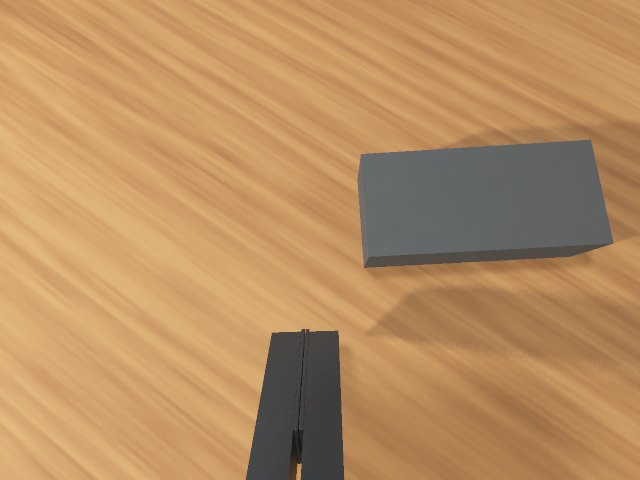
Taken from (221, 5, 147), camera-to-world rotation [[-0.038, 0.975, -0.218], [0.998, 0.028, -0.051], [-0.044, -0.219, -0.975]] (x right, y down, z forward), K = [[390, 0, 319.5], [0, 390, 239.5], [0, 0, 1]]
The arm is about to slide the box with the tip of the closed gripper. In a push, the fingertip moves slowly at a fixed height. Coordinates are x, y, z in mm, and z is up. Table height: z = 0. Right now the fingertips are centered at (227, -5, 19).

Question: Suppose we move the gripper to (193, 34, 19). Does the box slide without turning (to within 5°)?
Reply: No
